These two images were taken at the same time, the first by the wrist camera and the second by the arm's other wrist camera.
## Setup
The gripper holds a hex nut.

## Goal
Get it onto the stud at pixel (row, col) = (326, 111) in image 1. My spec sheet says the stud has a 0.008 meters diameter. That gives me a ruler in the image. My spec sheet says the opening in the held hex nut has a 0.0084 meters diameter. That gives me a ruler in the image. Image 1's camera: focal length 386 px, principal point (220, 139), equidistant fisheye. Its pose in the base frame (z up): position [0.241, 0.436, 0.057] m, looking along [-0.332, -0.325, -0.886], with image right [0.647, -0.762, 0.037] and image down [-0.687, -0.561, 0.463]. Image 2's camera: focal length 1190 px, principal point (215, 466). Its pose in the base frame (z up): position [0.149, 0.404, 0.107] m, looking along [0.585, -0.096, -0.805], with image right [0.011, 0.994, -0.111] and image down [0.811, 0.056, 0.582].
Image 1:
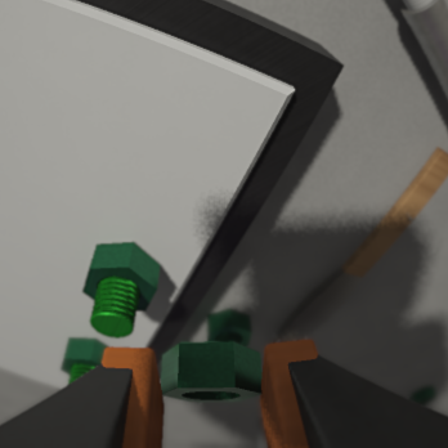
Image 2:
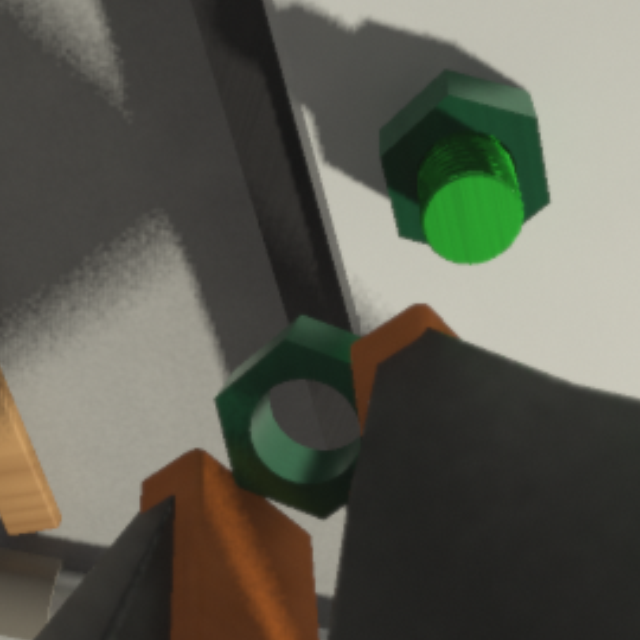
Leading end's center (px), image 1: (210, 353)
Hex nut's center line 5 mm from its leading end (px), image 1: (210, 384)
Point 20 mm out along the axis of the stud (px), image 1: (93, 434)
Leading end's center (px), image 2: (320, 401)
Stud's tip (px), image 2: (471, 221)
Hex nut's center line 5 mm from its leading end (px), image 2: (309, 423)
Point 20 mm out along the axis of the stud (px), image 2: (491, 351)
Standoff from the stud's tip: 0.7 cm
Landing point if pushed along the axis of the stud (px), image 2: (323, 359)
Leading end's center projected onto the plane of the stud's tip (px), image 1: (210, 319)
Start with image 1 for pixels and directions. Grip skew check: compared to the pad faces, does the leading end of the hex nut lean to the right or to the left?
Right
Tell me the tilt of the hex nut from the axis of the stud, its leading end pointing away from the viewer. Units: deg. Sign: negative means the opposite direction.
-14
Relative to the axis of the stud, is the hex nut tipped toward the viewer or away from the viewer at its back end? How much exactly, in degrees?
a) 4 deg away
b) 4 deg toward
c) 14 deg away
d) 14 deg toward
c
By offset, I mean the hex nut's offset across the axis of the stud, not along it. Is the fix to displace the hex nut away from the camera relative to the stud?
Yes
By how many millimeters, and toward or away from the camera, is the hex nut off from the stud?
5 mm toward the camera.
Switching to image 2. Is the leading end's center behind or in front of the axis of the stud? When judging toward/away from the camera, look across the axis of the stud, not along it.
Behind
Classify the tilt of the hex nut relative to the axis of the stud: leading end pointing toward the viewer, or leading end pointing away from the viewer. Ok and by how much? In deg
13 deg away
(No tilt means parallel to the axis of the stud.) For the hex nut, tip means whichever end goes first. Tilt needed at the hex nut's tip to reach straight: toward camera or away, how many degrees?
Toward, 13°
